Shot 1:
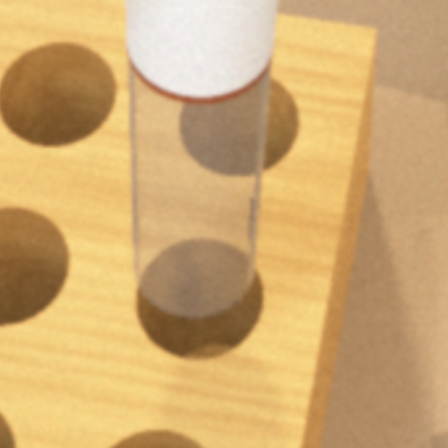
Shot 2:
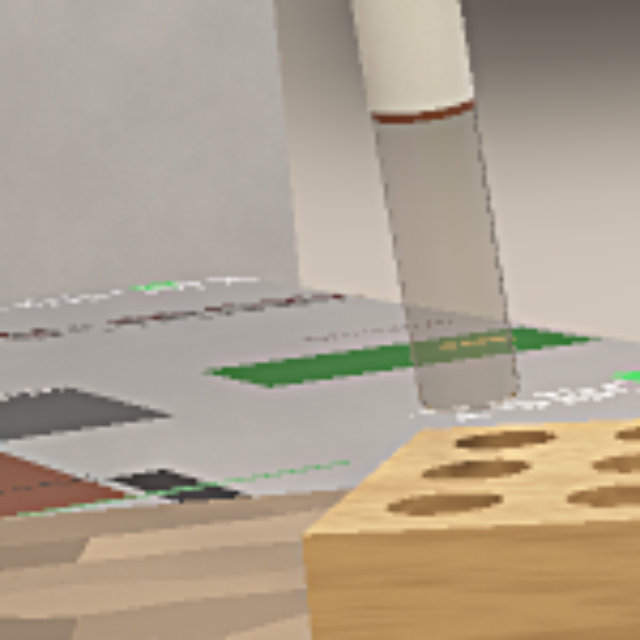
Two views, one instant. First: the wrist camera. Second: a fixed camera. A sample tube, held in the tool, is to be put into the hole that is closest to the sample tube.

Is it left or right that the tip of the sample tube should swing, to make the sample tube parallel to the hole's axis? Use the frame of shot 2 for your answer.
Left

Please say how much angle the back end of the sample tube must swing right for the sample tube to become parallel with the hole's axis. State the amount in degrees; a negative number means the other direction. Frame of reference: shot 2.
4.2

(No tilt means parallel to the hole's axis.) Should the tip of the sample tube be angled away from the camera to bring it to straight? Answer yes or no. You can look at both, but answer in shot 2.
no

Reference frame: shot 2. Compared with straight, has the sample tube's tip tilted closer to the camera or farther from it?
Farther from the camera.

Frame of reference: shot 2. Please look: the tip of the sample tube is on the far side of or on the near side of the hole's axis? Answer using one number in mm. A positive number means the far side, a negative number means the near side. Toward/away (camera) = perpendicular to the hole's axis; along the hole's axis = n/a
0.3
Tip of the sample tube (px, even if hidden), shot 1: x=194, y=267
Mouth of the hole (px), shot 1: x=199, y=297
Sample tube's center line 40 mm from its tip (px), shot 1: x=200, y=46
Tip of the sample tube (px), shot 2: x=470, y=399
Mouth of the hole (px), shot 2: x=476, y=470
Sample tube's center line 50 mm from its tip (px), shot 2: x=411, y=38
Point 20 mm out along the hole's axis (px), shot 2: x=464, y=325
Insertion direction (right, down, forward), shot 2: [0.05, 0.98, 0.19]
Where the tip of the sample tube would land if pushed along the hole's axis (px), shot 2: x=476, y=469
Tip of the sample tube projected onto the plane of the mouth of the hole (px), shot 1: x=199, y=300
